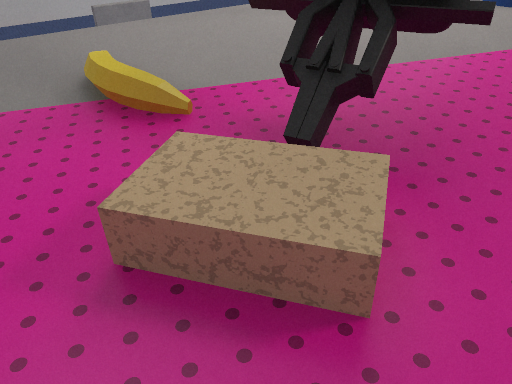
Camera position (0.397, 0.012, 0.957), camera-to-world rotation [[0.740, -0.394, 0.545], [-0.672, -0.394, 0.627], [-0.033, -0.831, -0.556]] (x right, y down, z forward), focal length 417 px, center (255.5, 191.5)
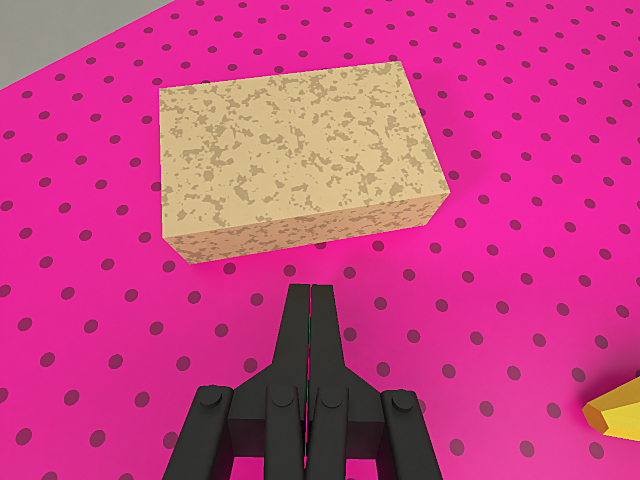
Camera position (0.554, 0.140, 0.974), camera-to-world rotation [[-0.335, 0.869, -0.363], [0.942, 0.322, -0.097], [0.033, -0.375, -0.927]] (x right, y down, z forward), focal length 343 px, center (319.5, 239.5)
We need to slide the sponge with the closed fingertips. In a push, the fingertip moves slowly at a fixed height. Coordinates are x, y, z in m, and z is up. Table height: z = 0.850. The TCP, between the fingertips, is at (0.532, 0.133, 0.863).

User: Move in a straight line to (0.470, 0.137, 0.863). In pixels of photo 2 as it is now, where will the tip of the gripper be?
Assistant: (373, 157)

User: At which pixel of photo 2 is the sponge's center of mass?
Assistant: (298, 159)

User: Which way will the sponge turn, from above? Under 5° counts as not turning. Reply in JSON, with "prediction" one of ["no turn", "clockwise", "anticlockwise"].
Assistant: {"prediction": "anticlockwise"}
